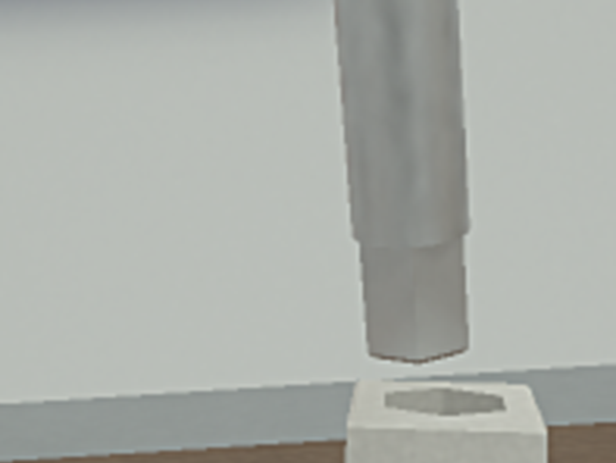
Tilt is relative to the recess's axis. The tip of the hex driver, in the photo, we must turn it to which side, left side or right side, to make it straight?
left
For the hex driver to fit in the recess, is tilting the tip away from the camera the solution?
No
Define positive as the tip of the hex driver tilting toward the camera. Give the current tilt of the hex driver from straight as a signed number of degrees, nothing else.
-10
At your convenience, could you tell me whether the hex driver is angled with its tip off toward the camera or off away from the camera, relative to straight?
Away
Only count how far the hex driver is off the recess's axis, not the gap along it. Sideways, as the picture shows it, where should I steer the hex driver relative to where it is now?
Further right
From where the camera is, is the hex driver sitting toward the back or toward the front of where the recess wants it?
back
